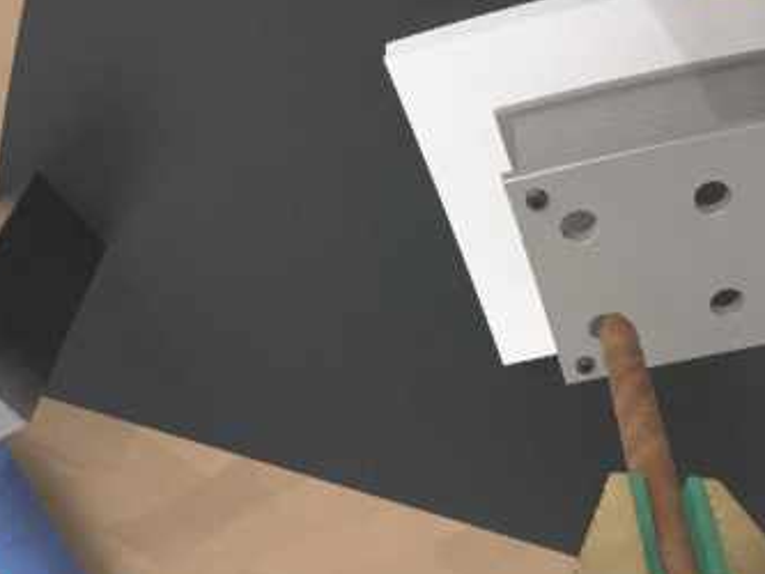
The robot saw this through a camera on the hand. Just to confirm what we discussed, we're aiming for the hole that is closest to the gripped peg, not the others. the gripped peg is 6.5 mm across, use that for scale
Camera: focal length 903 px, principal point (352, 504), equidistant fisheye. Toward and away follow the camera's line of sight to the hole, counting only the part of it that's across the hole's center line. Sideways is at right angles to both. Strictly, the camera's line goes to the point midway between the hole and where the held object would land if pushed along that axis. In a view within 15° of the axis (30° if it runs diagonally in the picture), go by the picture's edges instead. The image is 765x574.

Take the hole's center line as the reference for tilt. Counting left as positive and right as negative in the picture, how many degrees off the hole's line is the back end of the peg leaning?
-1.8°
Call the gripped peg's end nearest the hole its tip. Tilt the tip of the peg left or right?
Right
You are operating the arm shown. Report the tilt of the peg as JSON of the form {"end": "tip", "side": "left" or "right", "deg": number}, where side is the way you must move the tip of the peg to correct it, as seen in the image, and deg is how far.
{"end": "tip", "side": "right", "deg": 1.8}
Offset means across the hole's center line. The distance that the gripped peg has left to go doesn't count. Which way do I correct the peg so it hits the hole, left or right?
left
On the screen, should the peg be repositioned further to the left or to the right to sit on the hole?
It should be repositioned further to the left.
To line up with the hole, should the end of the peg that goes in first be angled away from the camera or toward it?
toward
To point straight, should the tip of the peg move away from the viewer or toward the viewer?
toward
